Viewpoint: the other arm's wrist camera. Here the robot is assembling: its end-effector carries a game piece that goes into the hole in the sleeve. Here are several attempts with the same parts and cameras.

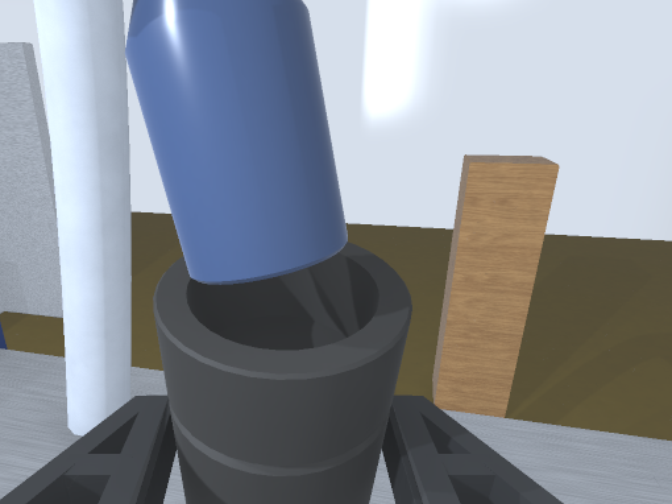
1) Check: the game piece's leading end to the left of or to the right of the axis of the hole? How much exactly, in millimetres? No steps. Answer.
left, 1.7 mm
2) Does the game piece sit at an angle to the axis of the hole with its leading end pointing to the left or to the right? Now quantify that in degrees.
right, 14 degrees
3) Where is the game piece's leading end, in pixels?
(269, 258)
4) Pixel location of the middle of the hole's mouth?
(282, 287)
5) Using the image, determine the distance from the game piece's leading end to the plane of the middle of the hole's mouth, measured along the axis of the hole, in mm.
4.9 mm

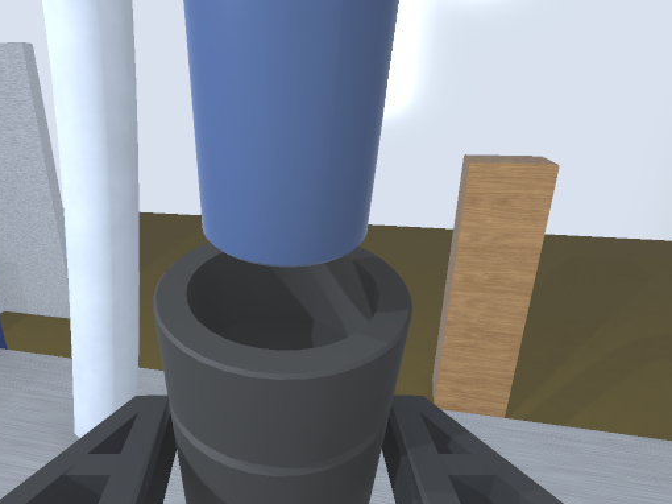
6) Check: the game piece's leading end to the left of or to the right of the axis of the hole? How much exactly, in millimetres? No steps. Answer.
0.0 mm
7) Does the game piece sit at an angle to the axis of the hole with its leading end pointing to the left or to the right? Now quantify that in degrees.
0 degrees
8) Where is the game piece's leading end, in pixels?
(284, 227)
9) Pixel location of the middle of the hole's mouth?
(282, 287)
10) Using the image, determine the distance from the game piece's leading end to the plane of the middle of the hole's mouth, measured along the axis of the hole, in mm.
8.1 mm

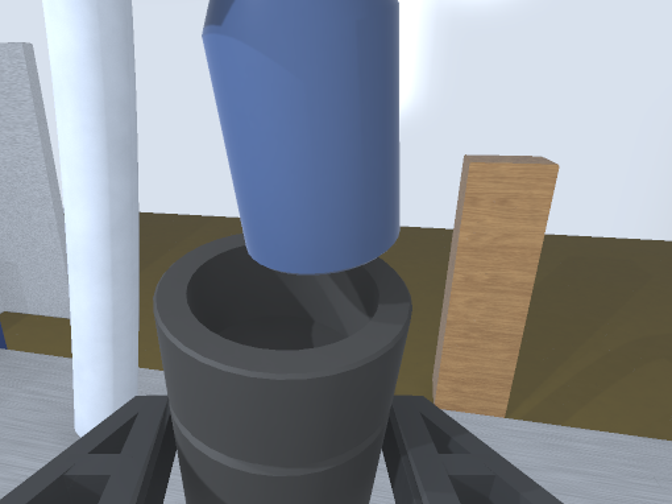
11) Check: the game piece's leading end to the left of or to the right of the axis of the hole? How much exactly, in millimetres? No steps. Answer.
right, 4.3 mm
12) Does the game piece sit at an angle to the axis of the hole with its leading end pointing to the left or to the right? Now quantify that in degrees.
right, 10 degrees
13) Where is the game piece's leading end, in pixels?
(321, 236)
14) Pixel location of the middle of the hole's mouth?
(282, 287)
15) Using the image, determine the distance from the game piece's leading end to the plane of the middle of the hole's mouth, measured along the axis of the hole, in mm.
5.5 mm

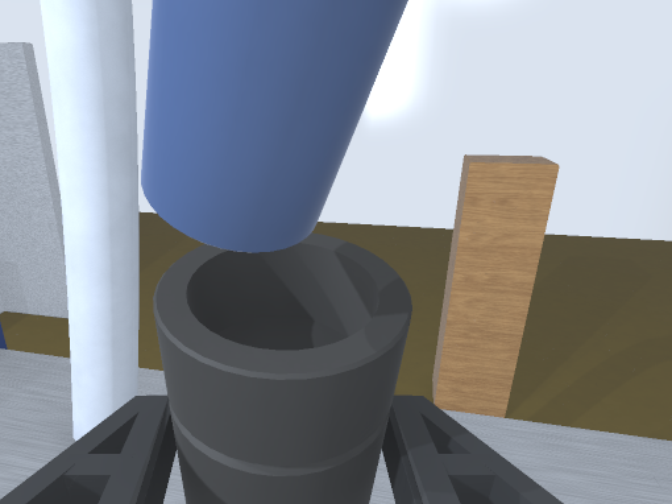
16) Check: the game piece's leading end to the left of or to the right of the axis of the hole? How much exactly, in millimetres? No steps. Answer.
left, 5.5 mm
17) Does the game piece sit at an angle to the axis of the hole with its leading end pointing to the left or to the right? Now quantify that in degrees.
left, 14 degrees
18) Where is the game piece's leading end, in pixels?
(232, 193)
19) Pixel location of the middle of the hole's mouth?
(282, 287)
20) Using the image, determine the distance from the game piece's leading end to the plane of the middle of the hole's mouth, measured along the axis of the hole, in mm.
12.8 mm

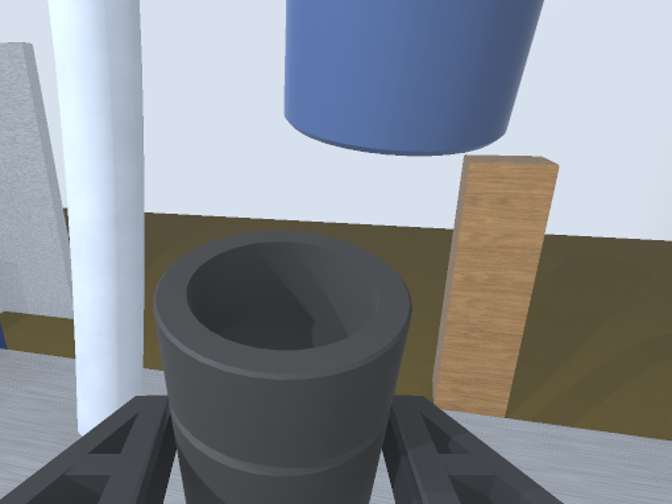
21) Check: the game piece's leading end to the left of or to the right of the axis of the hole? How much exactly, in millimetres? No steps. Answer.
right, 9.3 mm
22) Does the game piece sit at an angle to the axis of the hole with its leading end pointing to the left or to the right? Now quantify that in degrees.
0 degrees
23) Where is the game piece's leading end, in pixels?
(391, 121)
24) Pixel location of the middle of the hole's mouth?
(282, 287)
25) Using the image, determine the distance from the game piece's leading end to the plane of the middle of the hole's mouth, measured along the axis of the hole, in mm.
21.4 mm

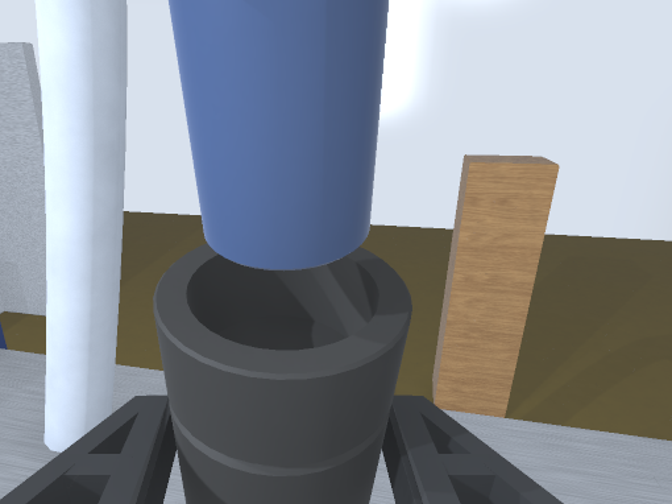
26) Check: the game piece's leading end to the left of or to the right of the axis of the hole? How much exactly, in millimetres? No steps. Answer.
right, 0.2 mm
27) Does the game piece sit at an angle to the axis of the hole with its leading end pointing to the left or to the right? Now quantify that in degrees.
right, 3 degrees
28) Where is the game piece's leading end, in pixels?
(286, 227)
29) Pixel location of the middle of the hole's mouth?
(282, 287)
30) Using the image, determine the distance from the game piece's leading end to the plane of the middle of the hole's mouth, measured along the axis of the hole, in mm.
8.2 mm

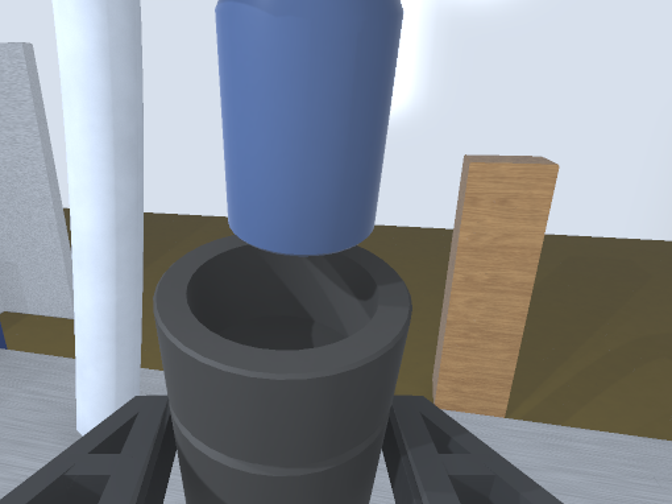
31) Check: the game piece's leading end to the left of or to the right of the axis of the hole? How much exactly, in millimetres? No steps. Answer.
right, 1.9 mm
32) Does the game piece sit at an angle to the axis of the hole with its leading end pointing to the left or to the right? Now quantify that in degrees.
right, 1 degree
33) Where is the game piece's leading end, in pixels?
(301, 221)
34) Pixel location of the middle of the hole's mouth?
(282, 287)
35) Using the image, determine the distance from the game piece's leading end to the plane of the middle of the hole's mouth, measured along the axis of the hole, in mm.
5.6 mm

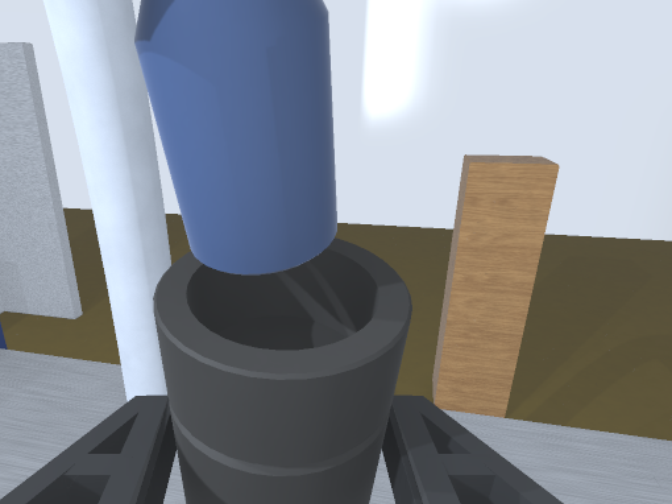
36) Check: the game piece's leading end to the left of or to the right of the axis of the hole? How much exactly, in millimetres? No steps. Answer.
left, 2.4 mm
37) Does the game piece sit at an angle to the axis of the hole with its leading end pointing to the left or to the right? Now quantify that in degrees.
right, 8 degrees
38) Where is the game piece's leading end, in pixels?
(263, 233)
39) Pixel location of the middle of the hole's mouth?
(282, 287)
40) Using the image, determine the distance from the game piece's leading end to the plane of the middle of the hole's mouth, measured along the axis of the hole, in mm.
4.8 mm
